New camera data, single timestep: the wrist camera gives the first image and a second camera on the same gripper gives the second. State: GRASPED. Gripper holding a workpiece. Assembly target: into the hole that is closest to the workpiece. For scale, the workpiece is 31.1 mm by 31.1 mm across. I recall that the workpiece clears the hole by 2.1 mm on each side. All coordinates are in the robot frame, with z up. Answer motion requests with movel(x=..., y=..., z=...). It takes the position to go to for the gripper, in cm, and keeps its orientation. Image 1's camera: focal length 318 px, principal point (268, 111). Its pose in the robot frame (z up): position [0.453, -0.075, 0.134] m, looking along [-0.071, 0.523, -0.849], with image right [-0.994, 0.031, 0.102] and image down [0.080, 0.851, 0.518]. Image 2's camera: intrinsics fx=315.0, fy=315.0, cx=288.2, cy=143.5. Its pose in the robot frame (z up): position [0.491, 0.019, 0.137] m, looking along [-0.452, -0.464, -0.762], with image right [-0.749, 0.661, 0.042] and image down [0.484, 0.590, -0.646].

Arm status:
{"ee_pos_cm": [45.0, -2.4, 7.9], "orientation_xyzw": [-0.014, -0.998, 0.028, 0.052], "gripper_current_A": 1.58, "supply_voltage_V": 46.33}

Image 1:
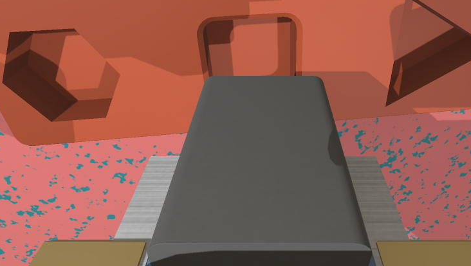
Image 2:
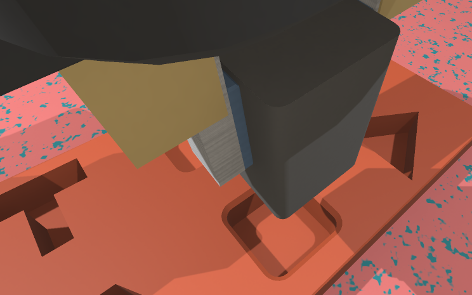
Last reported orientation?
[-0.014, -0.998, 0.028, 0.052]
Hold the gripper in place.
movel(x=45.0, y=-2.4, z=7.9)
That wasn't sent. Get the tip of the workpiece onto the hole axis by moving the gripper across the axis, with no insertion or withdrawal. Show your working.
Now at [45.0, -2.4, 7.9]
Move by [0.1, -0.1, 0.0]
x: 45.0 + 0.1 = 45.1
y: -2.4 - 0.1 = -2.5
z: 7.9 + 0.0 = 7.9
Answer: movel(x=45.1, y=-2.5, z=7.9)
